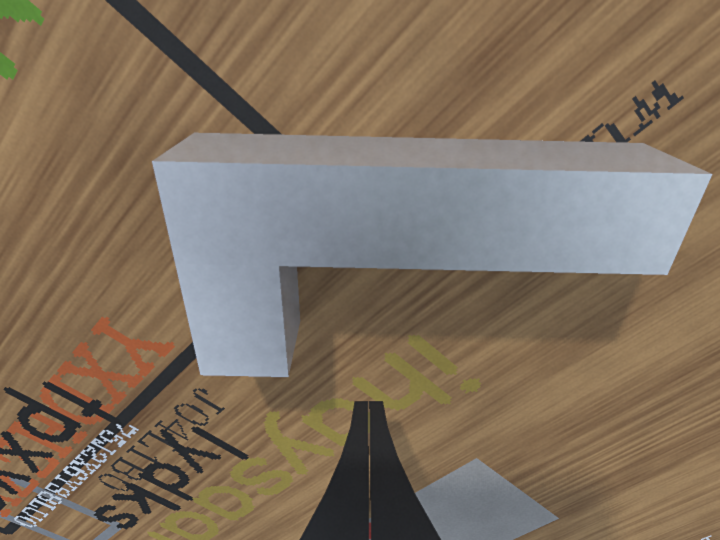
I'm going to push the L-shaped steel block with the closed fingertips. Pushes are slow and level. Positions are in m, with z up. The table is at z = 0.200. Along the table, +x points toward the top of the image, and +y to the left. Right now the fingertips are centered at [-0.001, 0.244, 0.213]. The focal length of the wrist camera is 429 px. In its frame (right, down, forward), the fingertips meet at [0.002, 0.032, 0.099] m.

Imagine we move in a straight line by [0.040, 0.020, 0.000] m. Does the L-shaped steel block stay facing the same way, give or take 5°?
No.

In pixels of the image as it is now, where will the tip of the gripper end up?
[261, 258]

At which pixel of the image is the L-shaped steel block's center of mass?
[375, 225]

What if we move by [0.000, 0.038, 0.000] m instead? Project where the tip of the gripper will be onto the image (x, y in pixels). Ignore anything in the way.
[202, 408]

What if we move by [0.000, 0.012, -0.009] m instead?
[321, 382]

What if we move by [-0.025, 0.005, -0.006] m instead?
[348, 454]
